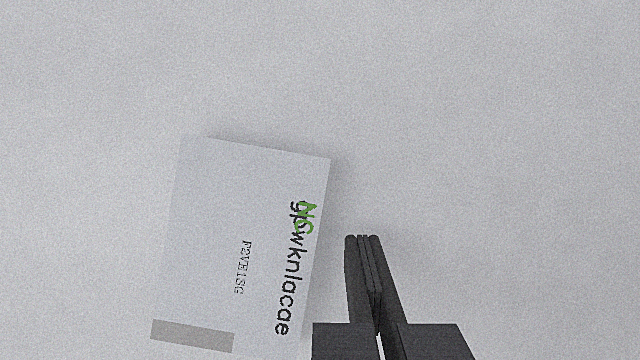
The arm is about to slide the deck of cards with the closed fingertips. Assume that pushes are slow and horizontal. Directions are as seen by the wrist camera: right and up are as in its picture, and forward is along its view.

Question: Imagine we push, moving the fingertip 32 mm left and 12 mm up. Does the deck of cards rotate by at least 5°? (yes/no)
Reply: yes

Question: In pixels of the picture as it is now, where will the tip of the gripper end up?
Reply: (280, 224)

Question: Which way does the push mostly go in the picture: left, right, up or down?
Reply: left

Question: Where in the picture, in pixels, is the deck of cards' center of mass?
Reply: (244, 244)
